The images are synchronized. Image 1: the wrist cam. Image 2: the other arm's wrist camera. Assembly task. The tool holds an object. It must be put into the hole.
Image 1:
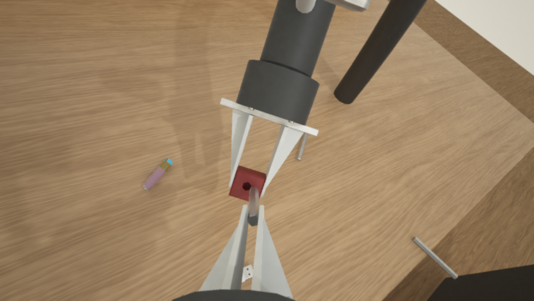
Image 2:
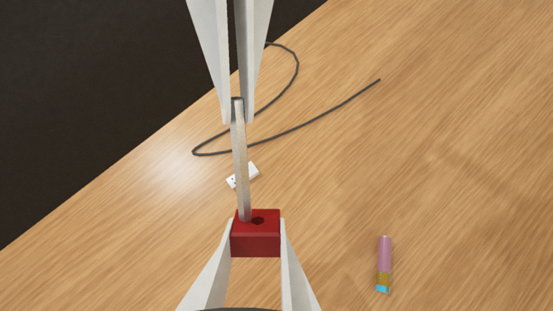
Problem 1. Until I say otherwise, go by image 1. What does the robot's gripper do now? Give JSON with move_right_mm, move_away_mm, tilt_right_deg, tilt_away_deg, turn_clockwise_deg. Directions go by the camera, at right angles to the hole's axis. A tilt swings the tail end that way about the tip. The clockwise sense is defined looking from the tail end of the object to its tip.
{"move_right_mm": -6.9, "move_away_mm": -2.5, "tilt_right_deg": -1, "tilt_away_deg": 6, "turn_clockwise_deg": 1}
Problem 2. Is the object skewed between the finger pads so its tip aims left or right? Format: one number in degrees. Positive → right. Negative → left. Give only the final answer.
-4
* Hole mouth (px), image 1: (246, 186)
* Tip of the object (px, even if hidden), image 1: (253, 190)
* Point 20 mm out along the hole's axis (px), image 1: (245, 194)
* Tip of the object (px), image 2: (245, 218)
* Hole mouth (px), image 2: (257, 220)
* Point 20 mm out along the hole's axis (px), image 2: (256, 190)
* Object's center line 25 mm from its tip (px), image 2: (242, 182)
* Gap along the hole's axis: 0.7 mm
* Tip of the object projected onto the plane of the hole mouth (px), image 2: (245, 219)
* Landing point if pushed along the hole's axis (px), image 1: (253, 190)
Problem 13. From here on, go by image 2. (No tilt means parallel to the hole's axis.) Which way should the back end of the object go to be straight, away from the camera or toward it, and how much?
Away from the camera, 6 degrees.
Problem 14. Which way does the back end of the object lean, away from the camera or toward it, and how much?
Toward the camera, 6 degrees.
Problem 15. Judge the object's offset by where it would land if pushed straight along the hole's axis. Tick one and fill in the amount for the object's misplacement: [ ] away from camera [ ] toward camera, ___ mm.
Away from camera, 2.2 mm
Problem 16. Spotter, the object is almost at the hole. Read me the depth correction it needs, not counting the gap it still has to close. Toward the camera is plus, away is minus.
+2.2 mm
